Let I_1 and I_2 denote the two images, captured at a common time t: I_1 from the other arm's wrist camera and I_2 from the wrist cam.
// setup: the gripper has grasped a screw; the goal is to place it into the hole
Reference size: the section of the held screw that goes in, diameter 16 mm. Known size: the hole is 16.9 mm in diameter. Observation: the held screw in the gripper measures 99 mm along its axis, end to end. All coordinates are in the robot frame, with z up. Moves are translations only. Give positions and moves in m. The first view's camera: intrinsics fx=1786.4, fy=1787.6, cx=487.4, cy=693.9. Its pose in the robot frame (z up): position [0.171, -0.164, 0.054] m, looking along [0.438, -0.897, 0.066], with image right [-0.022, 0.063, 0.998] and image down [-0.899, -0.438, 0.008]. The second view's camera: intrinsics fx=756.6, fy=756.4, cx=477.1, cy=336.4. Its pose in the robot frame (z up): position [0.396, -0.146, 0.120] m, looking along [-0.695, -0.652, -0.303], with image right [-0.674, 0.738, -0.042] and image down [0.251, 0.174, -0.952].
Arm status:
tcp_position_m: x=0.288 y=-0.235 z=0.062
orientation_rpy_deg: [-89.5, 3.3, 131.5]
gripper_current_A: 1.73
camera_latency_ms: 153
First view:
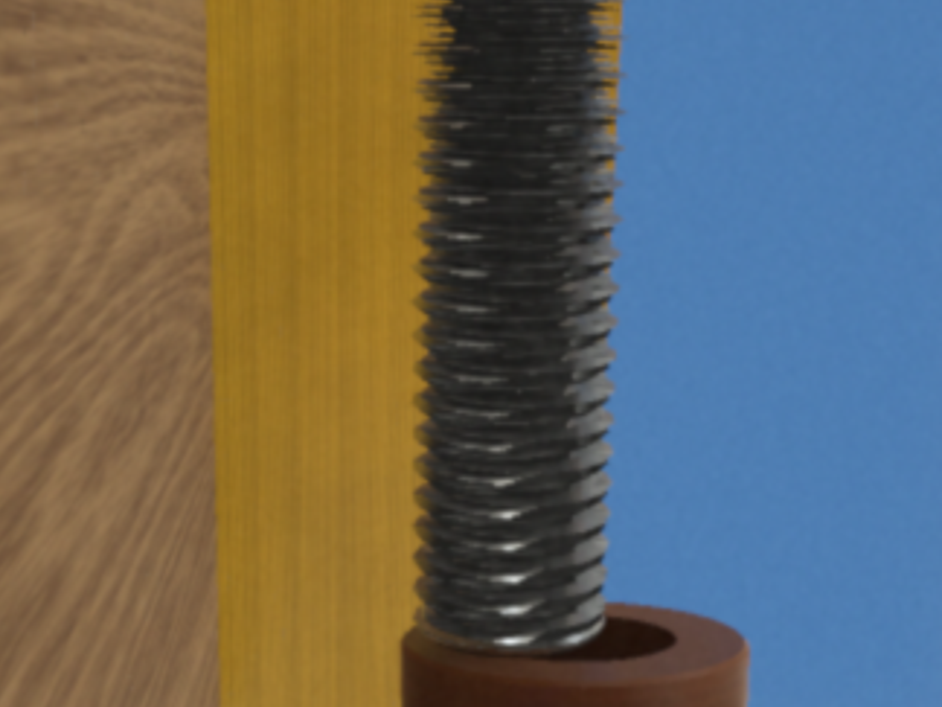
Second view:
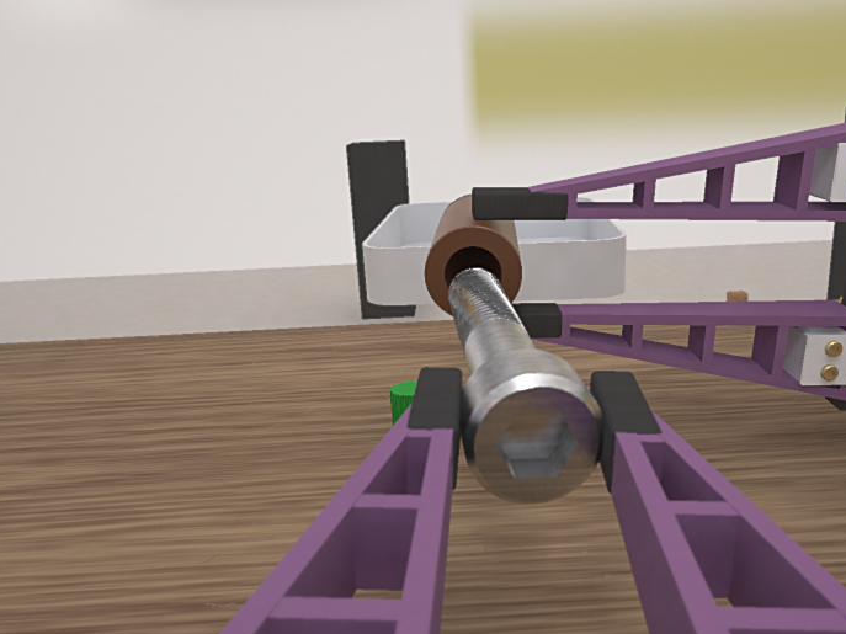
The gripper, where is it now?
x=0.288 y=-0.235 z=0.062
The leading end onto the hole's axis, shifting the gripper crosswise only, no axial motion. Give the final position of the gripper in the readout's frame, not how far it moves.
x=0.288 y=-0.235 z=0.067
